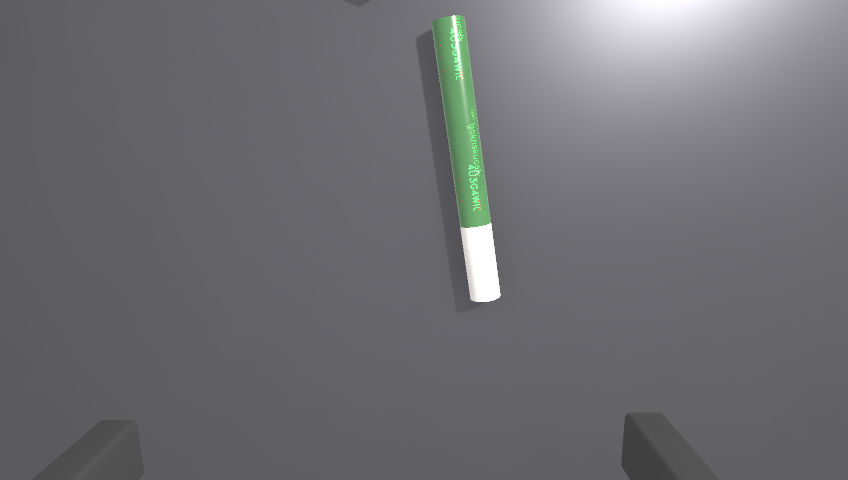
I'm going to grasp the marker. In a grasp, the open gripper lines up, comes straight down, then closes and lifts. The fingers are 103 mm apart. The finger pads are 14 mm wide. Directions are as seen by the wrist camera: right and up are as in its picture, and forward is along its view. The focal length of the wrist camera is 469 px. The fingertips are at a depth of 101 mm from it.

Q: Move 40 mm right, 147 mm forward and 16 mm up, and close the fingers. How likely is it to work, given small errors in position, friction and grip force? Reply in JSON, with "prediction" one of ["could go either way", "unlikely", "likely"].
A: {"prediction": "could go either way"}
